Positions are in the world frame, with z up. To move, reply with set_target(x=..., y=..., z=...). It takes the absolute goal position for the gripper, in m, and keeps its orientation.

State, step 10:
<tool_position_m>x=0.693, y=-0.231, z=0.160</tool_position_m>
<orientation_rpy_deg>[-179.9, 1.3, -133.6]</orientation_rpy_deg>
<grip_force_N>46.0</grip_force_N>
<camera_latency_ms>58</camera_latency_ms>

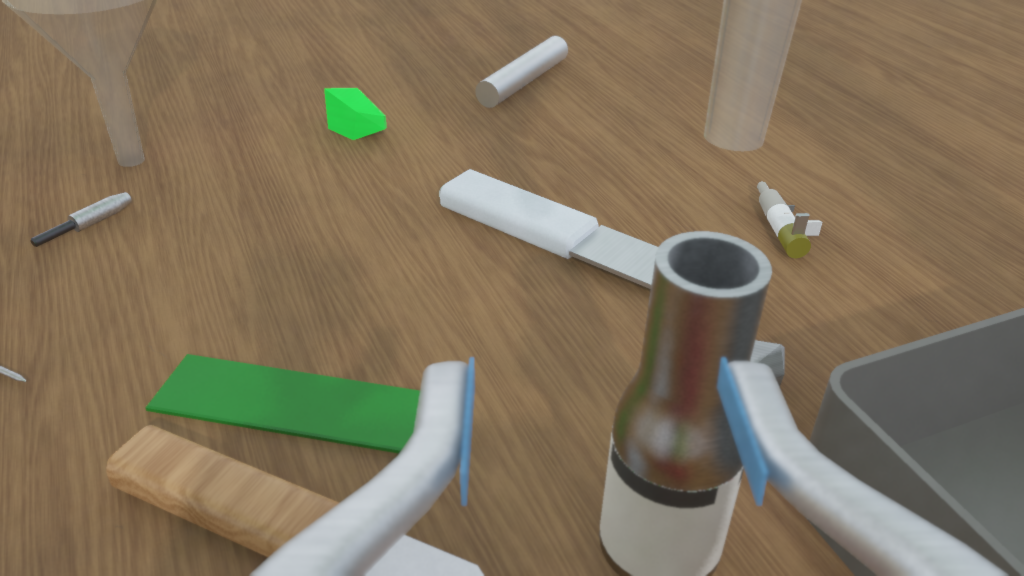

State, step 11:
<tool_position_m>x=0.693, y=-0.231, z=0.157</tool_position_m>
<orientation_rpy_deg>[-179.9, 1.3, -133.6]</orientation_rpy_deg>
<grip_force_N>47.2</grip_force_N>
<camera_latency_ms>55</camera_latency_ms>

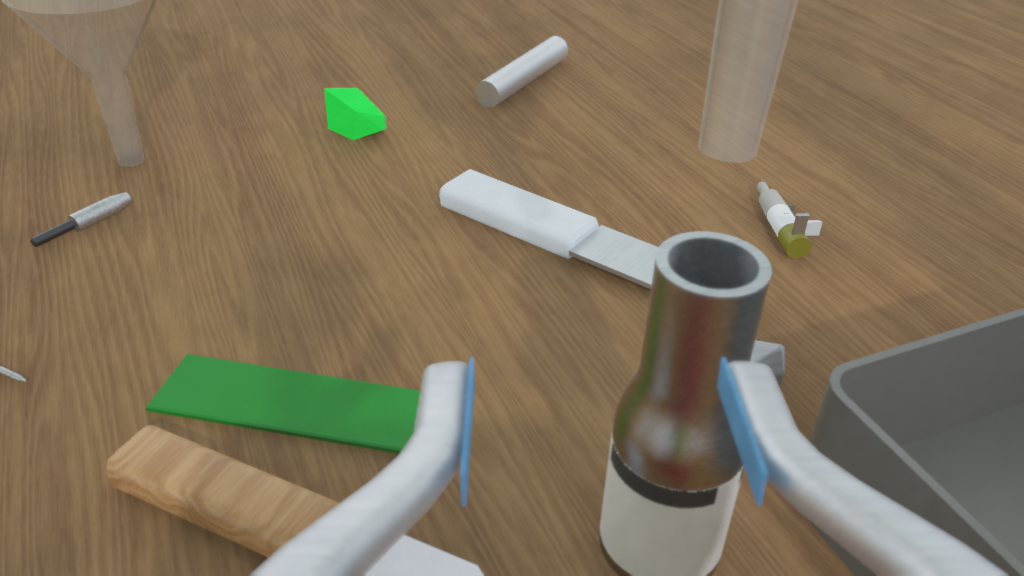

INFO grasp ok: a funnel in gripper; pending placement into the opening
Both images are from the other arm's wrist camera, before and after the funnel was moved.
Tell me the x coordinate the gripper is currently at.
0.693 m
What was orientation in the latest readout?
[-179.9, 1.3, -133.6]
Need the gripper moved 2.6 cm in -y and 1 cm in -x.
set_target(x=0.683, y=-0.257, z=0.157)
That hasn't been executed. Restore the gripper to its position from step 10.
set_target(x=0.693, y=-0.231, z=0.160)
